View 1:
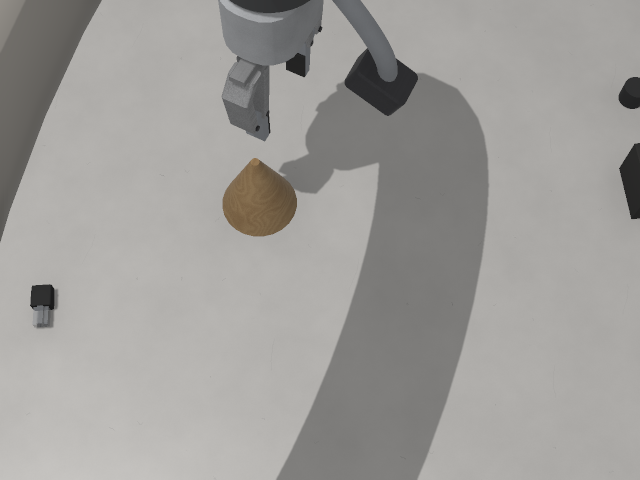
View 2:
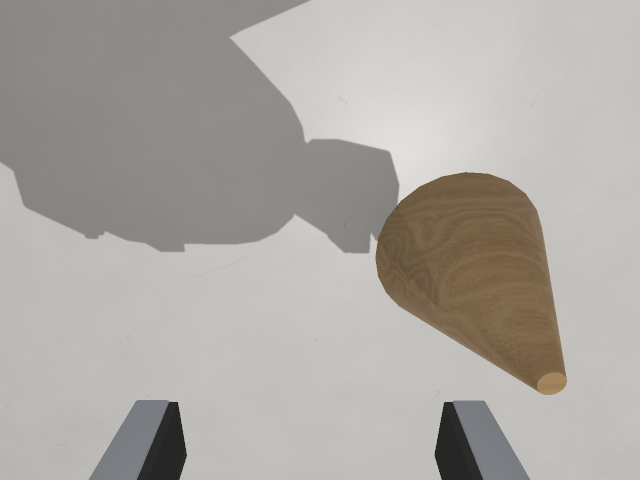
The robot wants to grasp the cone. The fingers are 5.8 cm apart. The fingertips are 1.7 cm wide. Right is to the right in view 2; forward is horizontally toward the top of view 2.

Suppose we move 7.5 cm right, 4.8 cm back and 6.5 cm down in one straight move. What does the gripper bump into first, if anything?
Nothing

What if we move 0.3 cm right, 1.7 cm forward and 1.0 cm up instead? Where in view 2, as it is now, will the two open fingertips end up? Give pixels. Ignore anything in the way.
[171, 407] and [477, 408]

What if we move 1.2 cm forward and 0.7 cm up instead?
[165, 413] and [454, 413]

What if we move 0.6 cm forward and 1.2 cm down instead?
[193, 369] and [428, 369]
